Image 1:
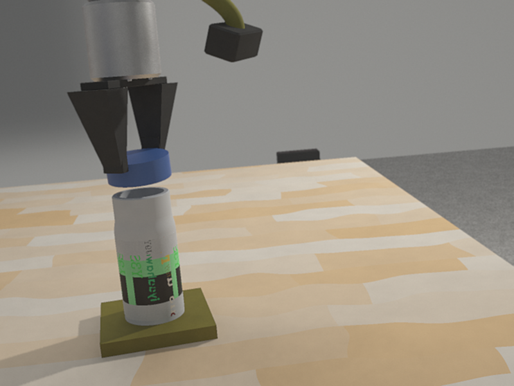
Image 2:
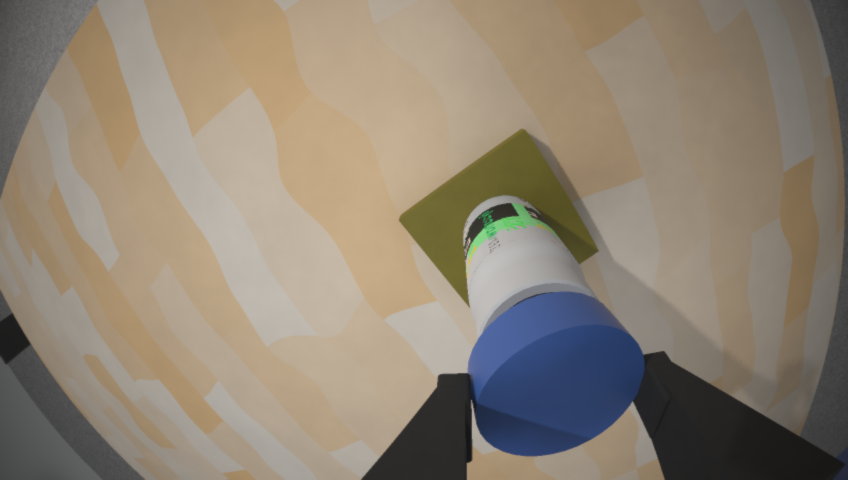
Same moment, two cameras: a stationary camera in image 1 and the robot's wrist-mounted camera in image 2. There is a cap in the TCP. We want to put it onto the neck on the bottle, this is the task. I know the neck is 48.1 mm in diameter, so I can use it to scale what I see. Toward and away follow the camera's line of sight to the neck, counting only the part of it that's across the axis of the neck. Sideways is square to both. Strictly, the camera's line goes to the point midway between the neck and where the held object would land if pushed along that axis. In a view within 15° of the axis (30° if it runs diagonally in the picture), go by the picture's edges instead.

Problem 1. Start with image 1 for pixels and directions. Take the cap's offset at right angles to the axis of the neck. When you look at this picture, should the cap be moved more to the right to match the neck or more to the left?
left

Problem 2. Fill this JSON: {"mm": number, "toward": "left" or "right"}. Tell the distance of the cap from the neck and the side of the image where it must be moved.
{"mm": 0.9, "toward": "left"}

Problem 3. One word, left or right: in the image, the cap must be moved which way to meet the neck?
left

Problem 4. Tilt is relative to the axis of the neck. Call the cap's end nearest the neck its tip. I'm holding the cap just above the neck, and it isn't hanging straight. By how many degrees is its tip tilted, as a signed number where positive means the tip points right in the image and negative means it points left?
2°

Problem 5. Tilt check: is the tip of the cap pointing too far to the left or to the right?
right

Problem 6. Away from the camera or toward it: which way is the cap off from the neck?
away

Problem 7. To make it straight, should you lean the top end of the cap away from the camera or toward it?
away
